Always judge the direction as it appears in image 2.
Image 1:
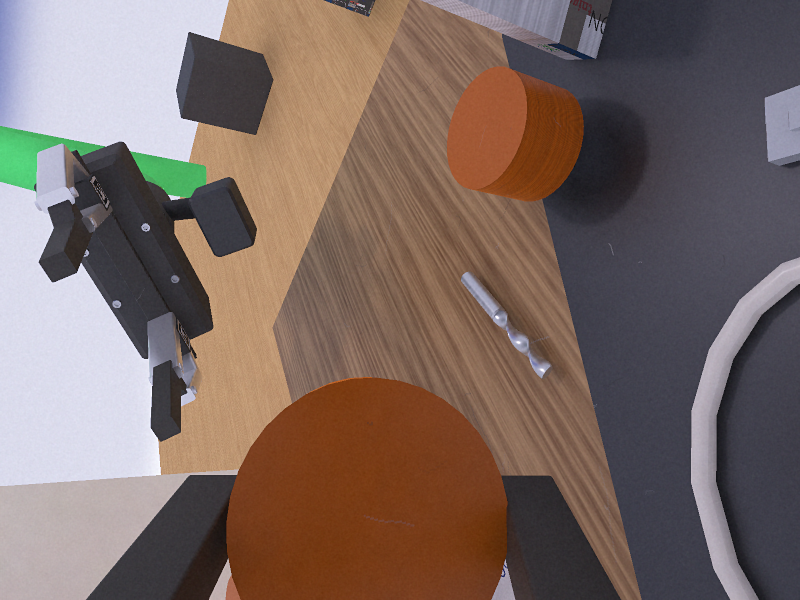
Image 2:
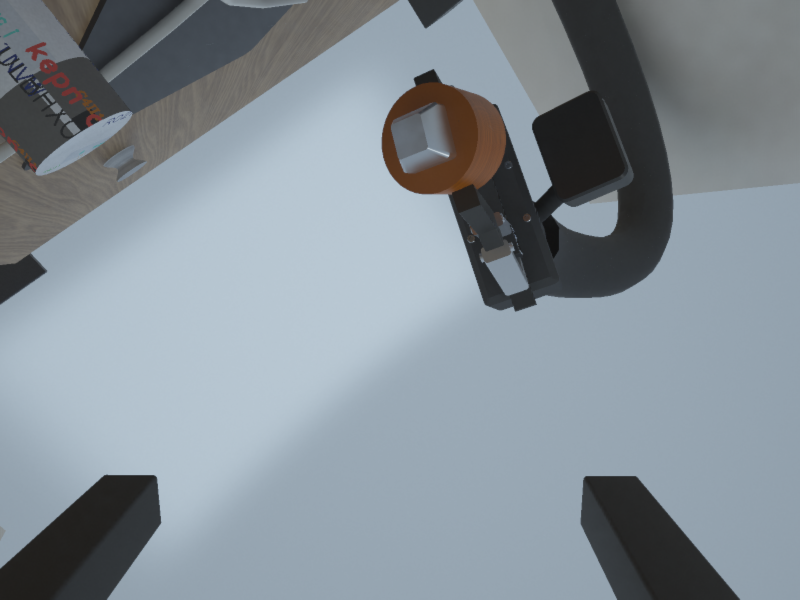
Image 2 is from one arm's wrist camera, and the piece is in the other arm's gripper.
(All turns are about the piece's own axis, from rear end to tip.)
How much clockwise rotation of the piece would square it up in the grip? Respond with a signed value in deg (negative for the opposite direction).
-8.4
